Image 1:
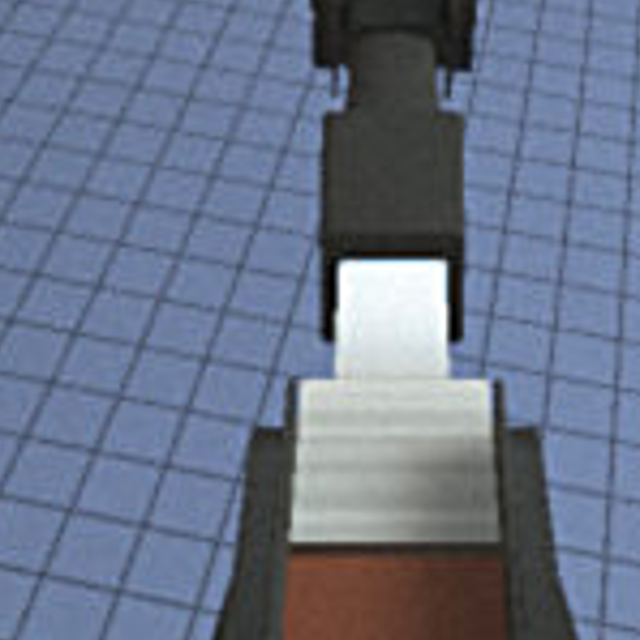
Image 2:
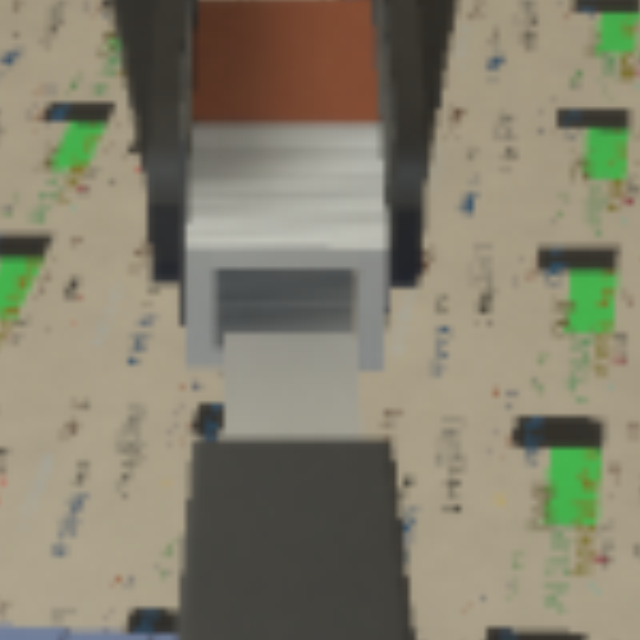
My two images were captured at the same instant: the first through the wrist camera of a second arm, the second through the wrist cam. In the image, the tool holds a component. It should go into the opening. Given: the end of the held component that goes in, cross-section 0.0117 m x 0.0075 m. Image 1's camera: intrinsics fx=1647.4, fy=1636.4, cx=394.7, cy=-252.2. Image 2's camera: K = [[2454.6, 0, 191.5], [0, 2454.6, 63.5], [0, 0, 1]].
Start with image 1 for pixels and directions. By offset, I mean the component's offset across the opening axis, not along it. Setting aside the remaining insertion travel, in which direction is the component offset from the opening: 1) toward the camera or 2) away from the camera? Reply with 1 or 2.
2
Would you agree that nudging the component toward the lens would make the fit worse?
No
